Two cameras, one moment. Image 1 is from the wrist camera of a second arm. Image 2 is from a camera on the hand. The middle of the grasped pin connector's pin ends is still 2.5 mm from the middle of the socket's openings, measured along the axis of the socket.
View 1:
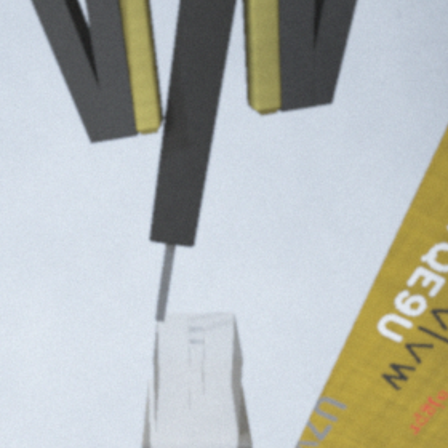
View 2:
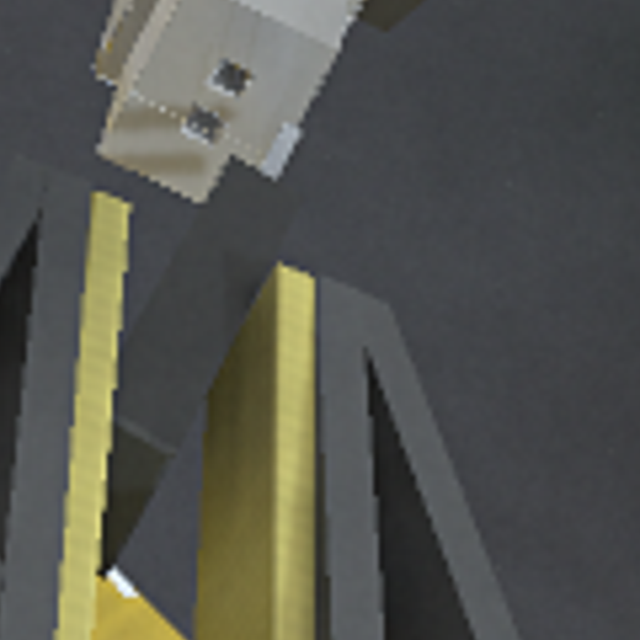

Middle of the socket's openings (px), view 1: [196, 333]
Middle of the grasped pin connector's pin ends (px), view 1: [160, 313]
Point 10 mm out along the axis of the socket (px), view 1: [198, 243]
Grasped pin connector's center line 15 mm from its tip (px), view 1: [181, 167]
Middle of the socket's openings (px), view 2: [216, 102]
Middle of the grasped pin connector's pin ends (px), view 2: [276, 157]
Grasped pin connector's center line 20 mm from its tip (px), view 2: [180, 338]
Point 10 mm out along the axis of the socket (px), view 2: [193, 200]
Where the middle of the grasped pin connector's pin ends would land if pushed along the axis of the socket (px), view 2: [281, 133]
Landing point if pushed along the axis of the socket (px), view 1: [160, 334]
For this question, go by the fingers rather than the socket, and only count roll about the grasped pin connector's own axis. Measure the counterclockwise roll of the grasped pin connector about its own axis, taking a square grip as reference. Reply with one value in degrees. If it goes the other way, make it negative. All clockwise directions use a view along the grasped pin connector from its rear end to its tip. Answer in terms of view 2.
0
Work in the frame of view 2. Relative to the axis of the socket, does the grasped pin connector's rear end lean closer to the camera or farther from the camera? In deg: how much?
3° closer
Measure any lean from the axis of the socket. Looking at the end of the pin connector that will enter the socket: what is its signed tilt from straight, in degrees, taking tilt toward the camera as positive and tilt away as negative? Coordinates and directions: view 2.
-3°
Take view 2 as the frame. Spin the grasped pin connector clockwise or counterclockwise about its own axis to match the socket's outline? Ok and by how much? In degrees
0°
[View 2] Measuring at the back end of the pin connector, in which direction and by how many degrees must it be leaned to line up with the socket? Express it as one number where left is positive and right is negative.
-9°
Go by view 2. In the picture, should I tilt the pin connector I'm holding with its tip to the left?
Yes
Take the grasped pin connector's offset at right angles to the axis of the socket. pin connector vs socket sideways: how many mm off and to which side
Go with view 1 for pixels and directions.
4.1 mm, left
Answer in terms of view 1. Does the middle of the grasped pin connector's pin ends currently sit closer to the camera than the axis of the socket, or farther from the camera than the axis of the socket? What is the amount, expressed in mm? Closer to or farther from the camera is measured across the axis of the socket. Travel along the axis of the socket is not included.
0.0 mm
